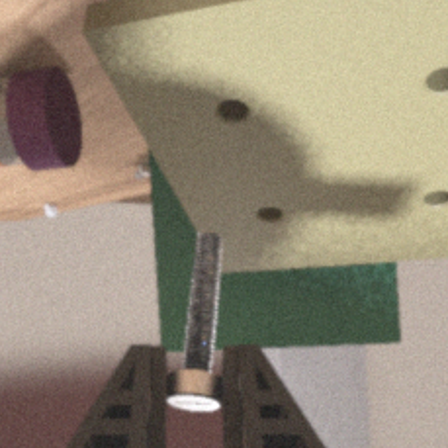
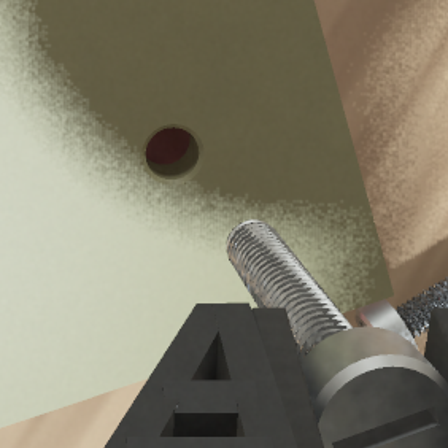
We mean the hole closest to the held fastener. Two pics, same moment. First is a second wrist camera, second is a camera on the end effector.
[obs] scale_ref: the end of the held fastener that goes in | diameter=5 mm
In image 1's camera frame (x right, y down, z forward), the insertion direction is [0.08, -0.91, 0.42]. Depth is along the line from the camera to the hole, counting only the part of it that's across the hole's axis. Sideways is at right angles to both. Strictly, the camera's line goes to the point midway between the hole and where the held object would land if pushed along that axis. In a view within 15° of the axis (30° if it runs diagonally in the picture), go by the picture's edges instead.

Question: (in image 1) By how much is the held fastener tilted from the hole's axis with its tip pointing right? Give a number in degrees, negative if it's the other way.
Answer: +1
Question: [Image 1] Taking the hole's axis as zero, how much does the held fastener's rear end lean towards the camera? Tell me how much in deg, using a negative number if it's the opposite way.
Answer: 0
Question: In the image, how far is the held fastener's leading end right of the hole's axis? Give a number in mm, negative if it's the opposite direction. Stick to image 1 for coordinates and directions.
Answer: -2.6
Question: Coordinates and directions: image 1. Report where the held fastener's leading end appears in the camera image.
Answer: (210, 237)
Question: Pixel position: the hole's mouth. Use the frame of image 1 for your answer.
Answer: (232, 112)
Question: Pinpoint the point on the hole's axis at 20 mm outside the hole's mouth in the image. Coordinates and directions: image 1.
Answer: (227, 195)
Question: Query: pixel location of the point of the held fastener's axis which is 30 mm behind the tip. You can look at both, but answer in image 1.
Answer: (193, 396)
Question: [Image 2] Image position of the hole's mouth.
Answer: (173, 154)
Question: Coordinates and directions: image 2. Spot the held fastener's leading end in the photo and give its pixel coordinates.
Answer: (251, 244)
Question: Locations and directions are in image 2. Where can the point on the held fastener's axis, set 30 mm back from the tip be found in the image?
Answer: (378, 423)
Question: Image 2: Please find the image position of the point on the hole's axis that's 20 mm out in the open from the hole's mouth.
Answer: (204, 211)
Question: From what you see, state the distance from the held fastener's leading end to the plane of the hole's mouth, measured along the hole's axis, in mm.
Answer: 29.3 mm
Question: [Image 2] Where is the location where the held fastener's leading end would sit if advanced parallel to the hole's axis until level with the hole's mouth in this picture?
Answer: (194, 154)
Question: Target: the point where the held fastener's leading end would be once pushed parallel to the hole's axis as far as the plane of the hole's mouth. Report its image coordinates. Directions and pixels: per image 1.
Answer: (219, 111)
